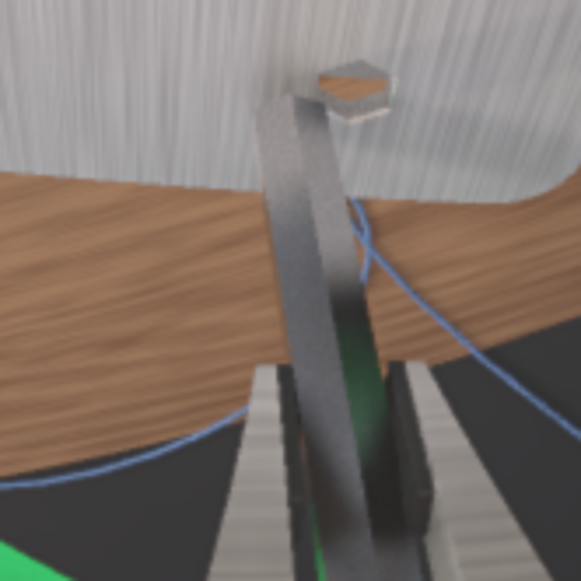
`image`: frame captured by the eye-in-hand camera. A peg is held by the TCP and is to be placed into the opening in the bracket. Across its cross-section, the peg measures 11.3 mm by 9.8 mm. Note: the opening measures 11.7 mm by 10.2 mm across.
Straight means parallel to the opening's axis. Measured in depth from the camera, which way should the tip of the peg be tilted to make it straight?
Away from the camera
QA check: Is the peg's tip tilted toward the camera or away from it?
The tip is tilted 6° toward the camera.
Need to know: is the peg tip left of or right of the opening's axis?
Left
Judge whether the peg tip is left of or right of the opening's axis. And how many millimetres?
9.2 mm left
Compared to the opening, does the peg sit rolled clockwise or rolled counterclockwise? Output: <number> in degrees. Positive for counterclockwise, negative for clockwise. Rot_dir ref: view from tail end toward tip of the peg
3
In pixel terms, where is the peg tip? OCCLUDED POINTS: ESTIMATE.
(288, 119)
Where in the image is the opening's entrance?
(354, 93)
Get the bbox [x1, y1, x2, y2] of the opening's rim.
[315, 63, 393, 120]
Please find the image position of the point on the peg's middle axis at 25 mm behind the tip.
(317, 279)
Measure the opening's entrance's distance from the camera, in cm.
14.1 cm
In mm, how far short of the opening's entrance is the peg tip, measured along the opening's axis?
3.0 mm
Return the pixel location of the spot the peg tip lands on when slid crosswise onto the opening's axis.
(355, 108)
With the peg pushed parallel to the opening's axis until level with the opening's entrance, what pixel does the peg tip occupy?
(287, 103)
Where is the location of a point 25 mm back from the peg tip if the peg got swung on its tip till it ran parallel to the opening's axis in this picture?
(287, 271)
